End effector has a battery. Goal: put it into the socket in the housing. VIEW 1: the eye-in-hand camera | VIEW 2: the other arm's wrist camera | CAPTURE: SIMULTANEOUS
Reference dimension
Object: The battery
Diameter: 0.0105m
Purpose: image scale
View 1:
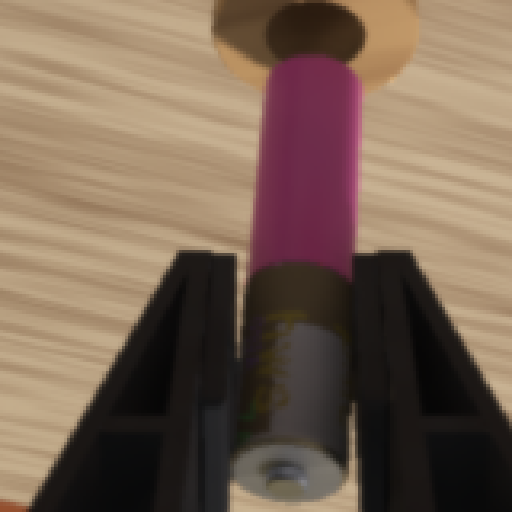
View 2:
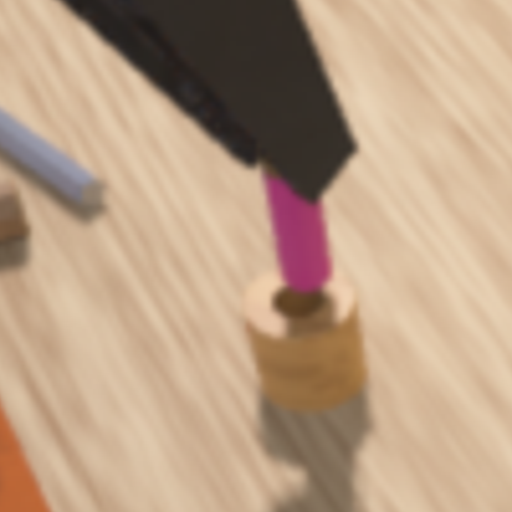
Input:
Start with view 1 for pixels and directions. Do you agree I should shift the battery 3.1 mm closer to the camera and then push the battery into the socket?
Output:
Yes. It's already straight, so go ahead.
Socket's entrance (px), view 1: (315, 36)
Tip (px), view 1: (313, 86)
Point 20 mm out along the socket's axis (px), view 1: (312, 184)
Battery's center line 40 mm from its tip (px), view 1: (290, 431)
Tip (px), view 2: (307, 274)
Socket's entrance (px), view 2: (298, 299)
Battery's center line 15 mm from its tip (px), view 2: (296, 212)
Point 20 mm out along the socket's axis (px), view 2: (281, 216)
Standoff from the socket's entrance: 4.4 mm
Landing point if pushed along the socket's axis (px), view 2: (310, 291)
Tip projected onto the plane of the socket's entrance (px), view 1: (314, 55)
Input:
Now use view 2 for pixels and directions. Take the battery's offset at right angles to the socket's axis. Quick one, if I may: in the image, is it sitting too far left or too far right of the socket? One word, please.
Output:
right
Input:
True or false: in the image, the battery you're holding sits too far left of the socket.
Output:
False
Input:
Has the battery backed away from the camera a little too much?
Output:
Yes
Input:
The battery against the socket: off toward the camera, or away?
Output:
away
